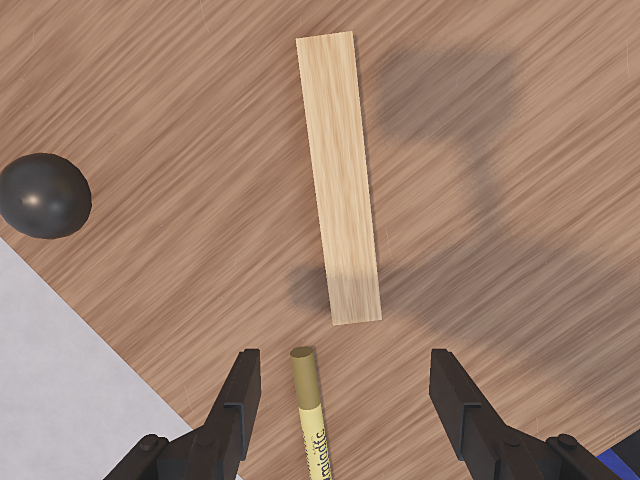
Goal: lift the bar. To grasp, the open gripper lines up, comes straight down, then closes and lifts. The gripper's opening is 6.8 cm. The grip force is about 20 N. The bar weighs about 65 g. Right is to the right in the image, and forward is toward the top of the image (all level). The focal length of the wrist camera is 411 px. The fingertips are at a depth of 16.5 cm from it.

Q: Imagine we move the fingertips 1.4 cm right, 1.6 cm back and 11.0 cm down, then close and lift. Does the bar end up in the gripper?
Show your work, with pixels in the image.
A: Open fingertips: [304, 307] and [405, 307]
Their height above the table: 0.9 cm
Way in: clear.
The fingers overlap it by 1.0 cm from their tips.
Width at the pads: 3.3 cm
Once gripped, the pads press on it head-on.
Weight: about 65 g
Center of mass: [341, 187], 8.2 cm horizontally from the middle of where it's gripped
The pads can hold that.
Answer: Yes

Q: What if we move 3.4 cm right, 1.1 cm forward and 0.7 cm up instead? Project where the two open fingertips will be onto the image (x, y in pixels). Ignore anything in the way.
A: [346, 356] and [525, 356]

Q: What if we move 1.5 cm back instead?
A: [261, 406] and [427, 405]

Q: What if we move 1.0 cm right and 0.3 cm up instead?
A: [284, 375] and [456, 375]

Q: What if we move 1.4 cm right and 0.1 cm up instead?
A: [294, 373] and [464, 373]
